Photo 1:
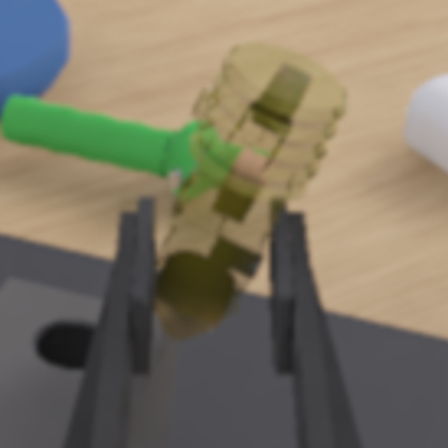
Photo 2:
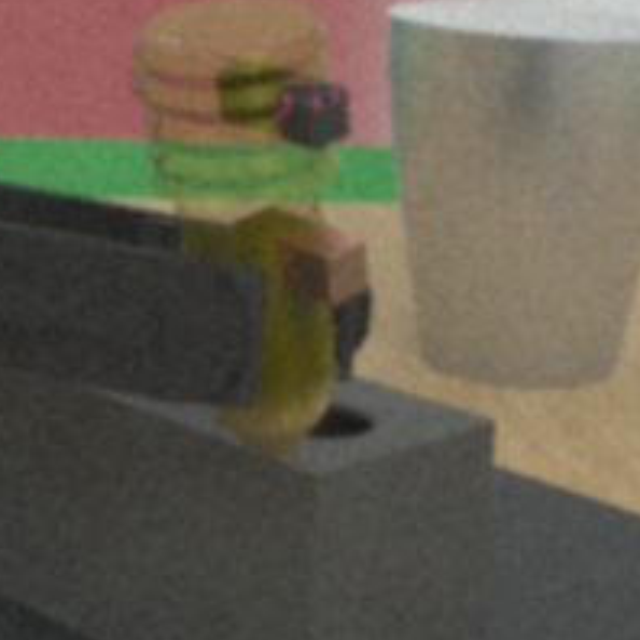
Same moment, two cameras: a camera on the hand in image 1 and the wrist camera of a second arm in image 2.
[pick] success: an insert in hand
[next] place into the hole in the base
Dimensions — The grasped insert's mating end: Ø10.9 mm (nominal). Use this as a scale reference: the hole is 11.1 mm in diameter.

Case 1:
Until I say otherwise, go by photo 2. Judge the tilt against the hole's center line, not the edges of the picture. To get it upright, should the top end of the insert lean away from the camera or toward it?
away
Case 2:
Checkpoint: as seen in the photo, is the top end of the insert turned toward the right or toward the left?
left
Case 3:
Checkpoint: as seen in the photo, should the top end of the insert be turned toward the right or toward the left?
right
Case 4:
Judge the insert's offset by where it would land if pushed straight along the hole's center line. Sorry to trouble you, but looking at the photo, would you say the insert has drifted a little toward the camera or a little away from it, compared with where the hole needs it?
toward
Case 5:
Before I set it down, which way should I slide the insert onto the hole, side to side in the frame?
Right
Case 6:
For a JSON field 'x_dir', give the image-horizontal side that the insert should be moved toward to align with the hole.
right
